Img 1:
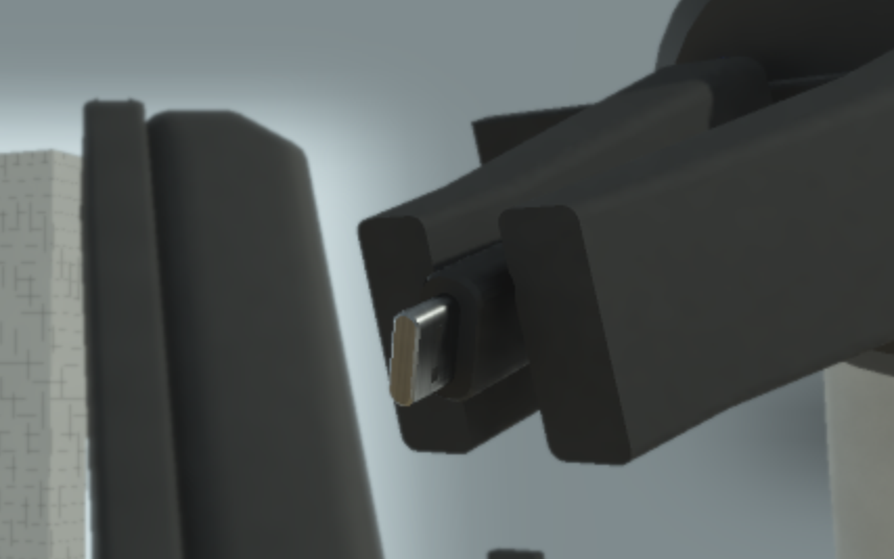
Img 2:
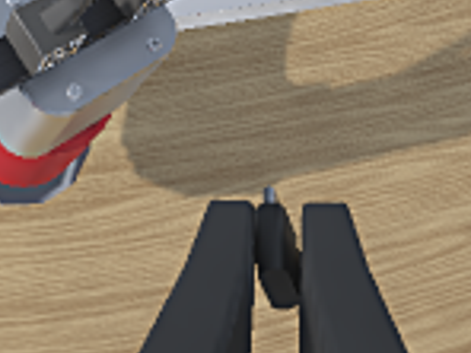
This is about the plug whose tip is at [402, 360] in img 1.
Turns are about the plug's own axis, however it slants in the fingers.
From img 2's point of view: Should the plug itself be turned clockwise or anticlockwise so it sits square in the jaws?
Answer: Clockwise
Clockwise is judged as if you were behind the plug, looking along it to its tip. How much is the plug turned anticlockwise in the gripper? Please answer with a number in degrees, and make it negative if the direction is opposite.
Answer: 19
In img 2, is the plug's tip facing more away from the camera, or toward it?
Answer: Away
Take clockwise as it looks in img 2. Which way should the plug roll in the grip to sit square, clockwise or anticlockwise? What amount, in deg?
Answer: 19° clockwise
